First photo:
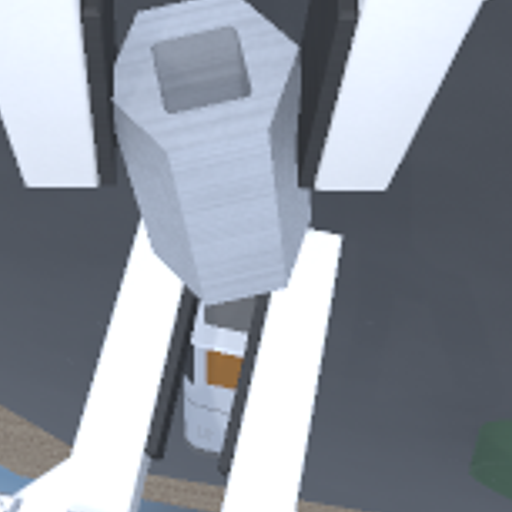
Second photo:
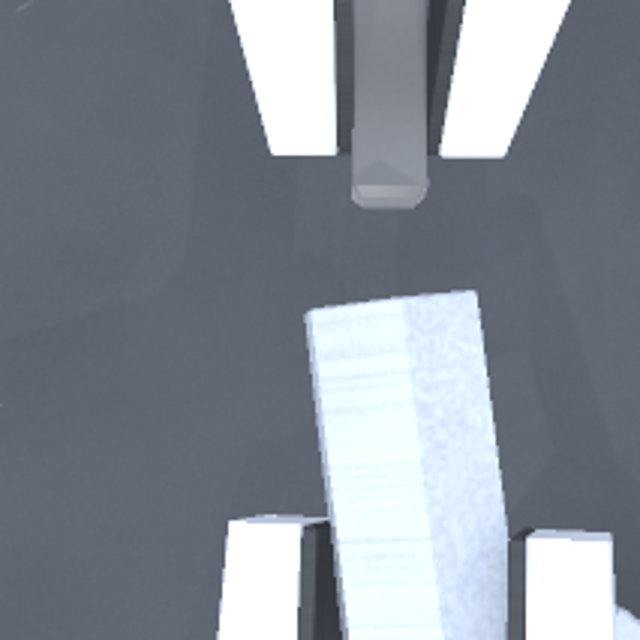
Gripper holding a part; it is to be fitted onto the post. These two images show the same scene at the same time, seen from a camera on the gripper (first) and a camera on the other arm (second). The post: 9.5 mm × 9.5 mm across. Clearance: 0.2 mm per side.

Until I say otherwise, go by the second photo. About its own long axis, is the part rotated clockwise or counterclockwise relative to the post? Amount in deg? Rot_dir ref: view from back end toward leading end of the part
counterclockwise, 25°
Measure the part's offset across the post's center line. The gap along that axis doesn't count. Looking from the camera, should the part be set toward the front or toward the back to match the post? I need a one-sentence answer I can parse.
It should be set toward the back.
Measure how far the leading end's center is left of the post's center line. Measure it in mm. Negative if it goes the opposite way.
0.1
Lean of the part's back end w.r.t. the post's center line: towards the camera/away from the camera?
away
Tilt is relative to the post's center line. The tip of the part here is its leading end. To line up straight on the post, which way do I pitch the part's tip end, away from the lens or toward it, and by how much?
Away from the lens, 4°
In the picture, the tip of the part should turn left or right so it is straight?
right
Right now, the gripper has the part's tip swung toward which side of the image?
Left
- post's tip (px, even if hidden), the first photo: x=241, y=213
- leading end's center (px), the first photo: x=232, y=236
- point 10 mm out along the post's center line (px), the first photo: x=244, y=185
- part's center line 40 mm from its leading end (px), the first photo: x=201, y=70
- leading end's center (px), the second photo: x=387, y=301
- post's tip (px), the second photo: x=388, y=202
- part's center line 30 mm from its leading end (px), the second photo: x=419, y=555
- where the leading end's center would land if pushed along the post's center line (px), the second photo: x=388, y=188
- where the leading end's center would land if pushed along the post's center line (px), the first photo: x=229, y=272
